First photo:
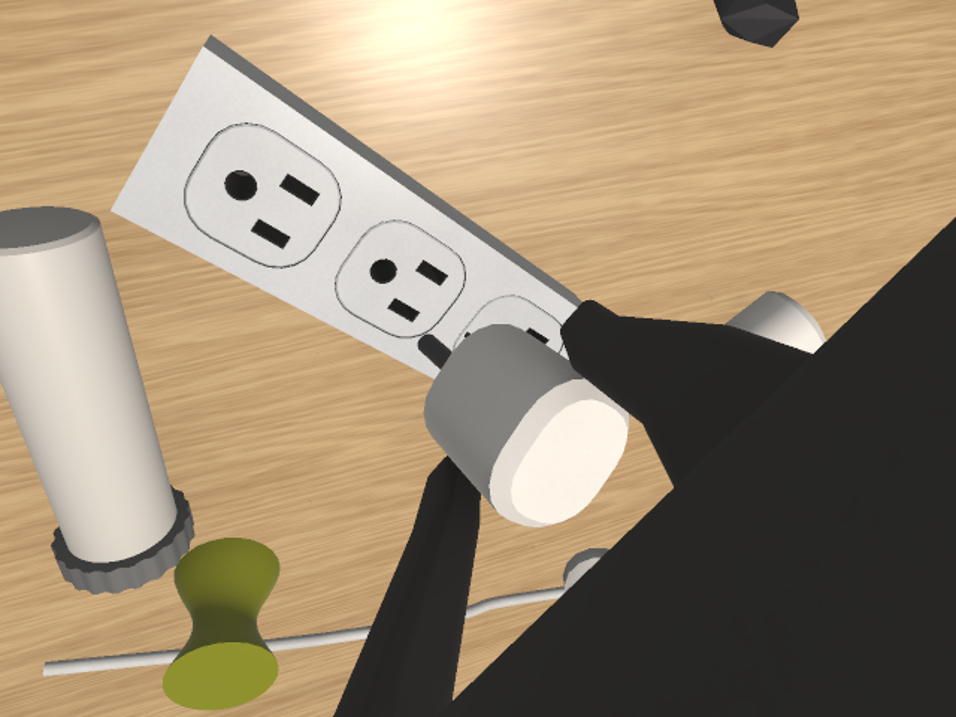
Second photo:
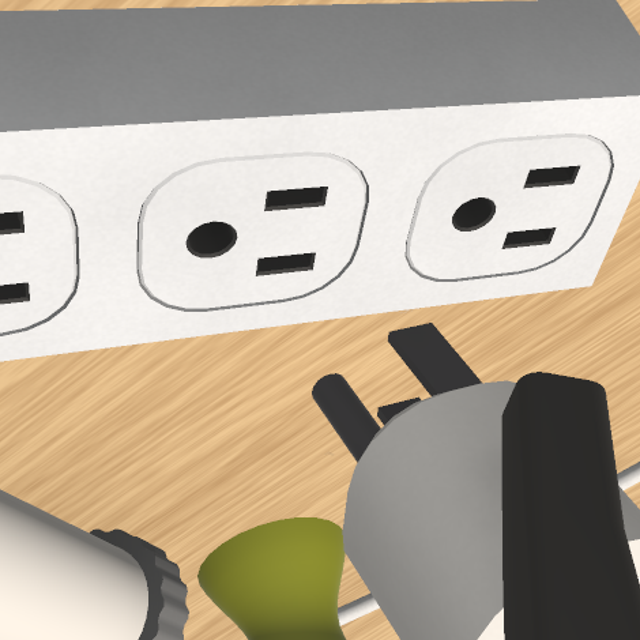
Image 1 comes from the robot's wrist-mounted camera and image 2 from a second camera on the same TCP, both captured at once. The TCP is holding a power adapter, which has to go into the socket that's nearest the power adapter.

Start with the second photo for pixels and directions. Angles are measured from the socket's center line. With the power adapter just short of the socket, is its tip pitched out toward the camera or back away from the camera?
Back away from the camera
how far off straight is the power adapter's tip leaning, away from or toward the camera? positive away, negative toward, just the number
+9.2°
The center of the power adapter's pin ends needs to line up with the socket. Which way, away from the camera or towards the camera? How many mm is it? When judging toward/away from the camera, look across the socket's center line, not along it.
Towards, 5 mm
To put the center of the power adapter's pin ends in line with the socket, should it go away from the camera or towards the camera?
Towards
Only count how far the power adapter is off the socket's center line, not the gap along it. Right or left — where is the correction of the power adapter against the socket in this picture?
Left
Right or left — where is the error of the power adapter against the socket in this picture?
Right
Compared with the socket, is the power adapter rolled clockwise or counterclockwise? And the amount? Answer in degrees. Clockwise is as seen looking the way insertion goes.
Clockwise, 1.4°
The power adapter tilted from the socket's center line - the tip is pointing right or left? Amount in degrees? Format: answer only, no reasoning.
Left, 11.1°
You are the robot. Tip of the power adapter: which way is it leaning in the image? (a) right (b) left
b
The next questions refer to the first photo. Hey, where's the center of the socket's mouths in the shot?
x=402, y=282
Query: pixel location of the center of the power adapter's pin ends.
x=444, y=352
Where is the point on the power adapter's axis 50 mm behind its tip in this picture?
x=570, y=462
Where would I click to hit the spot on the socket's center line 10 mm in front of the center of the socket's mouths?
x=409, y=299
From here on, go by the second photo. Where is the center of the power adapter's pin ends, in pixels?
x=368, y=376
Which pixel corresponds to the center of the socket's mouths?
x=254, y=236
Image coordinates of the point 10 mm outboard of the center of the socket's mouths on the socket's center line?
x=274, y=289
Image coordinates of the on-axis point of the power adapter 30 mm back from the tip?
x=484, y=531
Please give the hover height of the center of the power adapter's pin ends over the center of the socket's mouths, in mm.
24 mm
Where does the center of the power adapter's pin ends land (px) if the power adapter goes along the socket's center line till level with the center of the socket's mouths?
x=315, y=242
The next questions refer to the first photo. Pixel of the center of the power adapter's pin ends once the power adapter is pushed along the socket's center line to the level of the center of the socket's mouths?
x=423, y=305
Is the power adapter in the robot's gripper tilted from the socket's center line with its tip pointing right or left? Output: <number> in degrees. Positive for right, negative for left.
-14.3
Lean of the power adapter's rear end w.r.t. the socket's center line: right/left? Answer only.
Right
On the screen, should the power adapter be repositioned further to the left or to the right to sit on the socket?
It should be repositioned further to the left.
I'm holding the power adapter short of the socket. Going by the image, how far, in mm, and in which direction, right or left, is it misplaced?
3 mm, right
